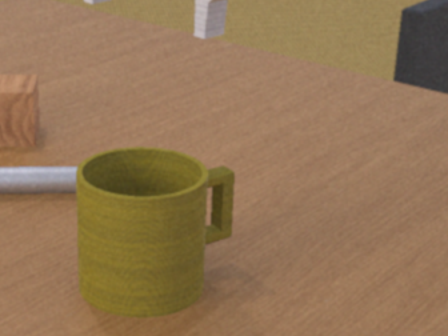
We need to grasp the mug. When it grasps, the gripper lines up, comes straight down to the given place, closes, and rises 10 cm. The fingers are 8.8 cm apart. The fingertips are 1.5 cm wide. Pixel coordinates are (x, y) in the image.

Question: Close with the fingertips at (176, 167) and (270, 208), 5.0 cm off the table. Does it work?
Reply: Yes.
